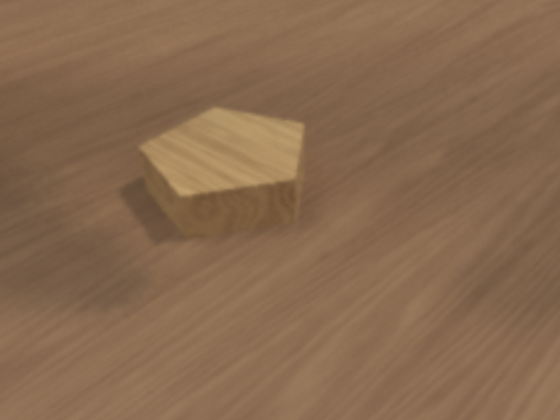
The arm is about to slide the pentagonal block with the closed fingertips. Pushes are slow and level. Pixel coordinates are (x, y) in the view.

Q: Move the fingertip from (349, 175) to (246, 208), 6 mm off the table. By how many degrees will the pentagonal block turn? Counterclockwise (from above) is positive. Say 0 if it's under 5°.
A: -21
